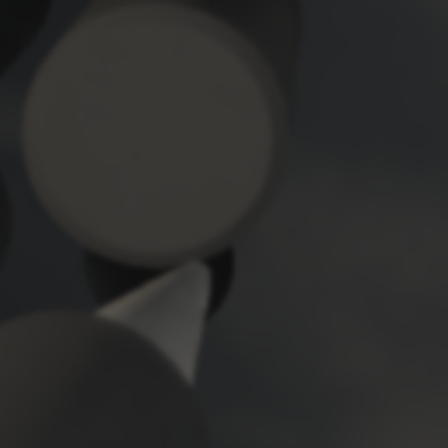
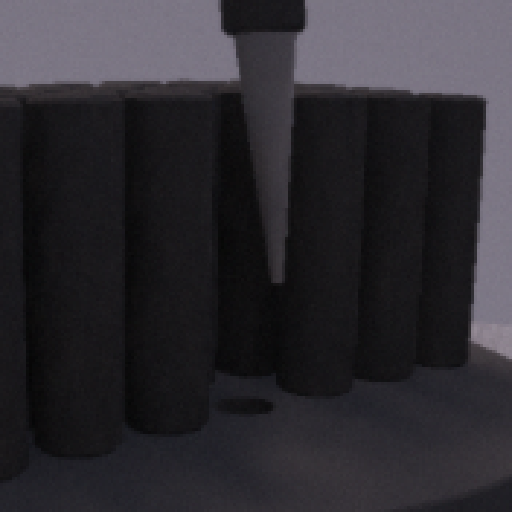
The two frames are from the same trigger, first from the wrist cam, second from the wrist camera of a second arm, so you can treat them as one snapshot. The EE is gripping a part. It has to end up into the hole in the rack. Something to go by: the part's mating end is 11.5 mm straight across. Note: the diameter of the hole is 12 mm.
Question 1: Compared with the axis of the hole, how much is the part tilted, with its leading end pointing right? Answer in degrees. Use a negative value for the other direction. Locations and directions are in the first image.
5
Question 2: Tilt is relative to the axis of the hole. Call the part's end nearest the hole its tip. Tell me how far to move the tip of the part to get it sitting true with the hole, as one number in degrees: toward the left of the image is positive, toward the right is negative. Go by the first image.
5°
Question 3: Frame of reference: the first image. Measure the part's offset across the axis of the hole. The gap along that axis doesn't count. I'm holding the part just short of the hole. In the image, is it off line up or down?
up
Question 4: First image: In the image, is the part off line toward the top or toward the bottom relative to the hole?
Toward the top
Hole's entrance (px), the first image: (159, 262)
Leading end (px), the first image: (194, 277)
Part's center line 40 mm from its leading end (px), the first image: (94, 414)
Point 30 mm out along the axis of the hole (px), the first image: (132, 347)
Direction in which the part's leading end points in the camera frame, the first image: [0.24, -0.12, 0.96]
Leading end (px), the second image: (277, 282)
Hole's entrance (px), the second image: (244, 405)
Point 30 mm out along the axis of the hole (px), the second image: (248, 251)
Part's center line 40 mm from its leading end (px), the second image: (266, 70)
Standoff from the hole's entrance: 24 mm
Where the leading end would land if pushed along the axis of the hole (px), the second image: (272, 405)
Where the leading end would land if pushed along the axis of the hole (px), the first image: (209, 216)
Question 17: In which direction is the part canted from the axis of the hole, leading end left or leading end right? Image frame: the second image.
Right
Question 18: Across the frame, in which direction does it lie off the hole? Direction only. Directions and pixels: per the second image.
right
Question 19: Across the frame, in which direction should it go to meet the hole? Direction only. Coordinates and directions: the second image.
left
